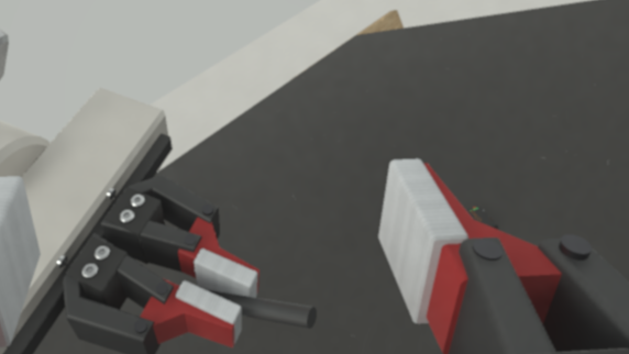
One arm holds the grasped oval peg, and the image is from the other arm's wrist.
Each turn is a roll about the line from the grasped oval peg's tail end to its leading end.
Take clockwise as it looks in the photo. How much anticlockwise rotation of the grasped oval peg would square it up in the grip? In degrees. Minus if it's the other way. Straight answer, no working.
0

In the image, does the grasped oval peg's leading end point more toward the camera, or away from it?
toward

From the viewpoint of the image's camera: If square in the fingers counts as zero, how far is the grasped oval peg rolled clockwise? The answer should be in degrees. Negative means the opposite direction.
0
